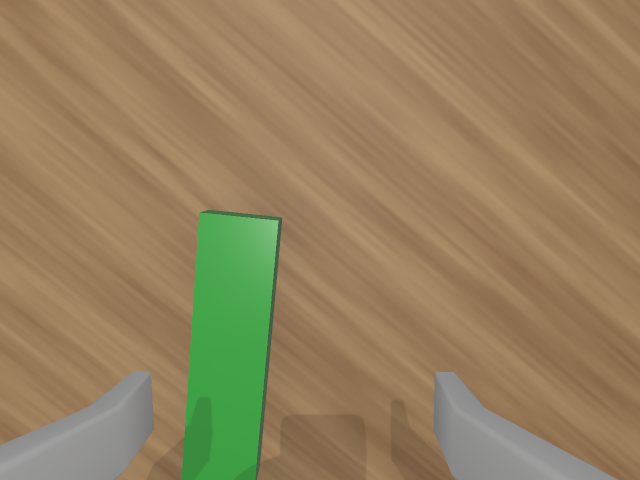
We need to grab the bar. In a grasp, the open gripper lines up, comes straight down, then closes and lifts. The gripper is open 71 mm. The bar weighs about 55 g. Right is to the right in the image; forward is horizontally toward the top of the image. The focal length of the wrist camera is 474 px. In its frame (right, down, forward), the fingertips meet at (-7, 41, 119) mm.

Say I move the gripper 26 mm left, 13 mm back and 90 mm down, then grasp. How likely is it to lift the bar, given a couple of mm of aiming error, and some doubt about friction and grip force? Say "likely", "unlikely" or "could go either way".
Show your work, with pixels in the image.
Open fingertips: (170, 334) and (329, 334)
Their height above the table: 4 mm
Way in: clear.
The fingers overlap it by 11 mm from their tips.
Width at the pads: 33 mm
Once gripped, the pads press on it about 5° from head-on.
Weight: about 55 g
Center of mass: (231, 350), 6 mm horizontally from the middle of where it's gripped
The pads can hold that.
Answer: likely

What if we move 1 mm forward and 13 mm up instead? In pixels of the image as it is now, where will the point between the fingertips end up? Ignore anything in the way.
(287, 425)

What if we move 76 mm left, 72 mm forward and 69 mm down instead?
(104, 134)

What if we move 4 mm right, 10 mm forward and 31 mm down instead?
(313, 324)

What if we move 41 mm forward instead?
(290, 242)

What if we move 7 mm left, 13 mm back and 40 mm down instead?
(280, 382)

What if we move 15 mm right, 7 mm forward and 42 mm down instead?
(347, 323)

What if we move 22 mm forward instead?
(291, 317)
